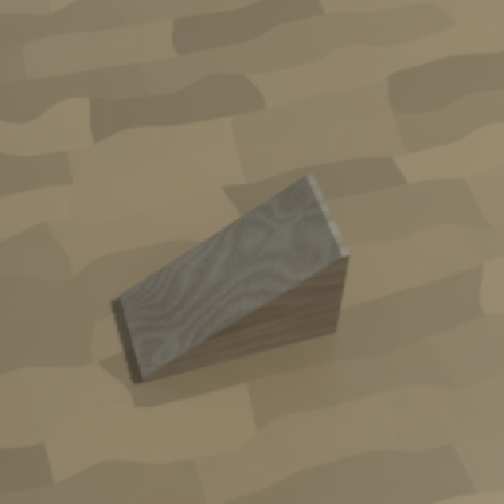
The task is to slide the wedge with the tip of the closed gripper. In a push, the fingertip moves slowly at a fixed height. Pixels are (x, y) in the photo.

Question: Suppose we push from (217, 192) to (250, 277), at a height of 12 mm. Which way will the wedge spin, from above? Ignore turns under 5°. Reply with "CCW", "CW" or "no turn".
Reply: no turn
